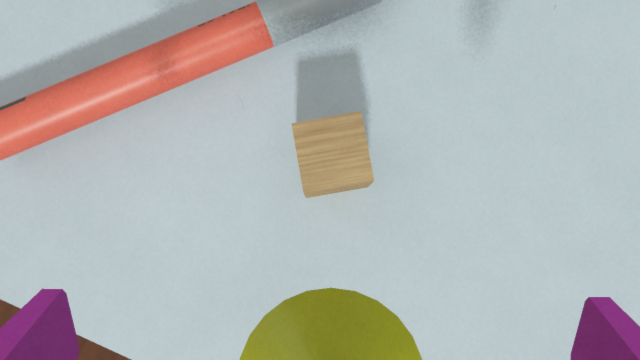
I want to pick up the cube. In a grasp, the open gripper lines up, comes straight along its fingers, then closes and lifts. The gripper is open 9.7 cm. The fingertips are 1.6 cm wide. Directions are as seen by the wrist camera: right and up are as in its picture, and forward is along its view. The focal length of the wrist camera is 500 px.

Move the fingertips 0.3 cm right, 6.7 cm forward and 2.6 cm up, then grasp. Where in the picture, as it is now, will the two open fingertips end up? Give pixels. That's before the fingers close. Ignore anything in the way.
[184, 183] and [481, 186]

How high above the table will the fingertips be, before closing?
0.9 cm

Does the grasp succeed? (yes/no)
yes
